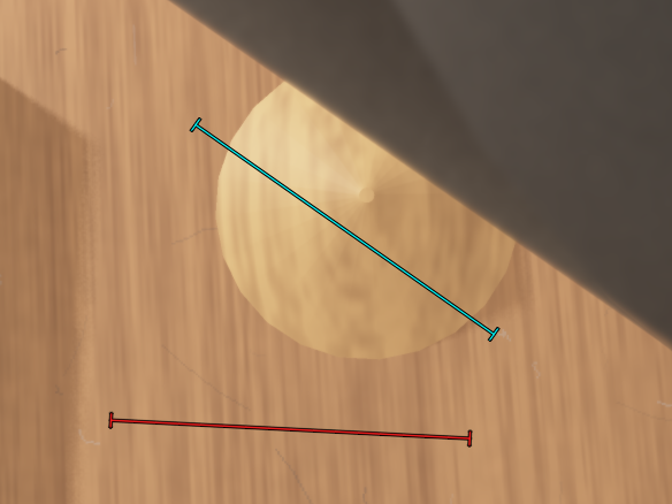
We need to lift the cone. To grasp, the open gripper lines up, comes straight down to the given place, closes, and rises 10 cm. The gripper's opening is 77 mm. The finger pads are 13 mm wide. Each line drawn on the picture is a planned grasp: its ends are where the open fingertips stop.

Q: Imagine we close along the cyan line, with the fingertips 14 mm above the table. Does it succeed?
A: No
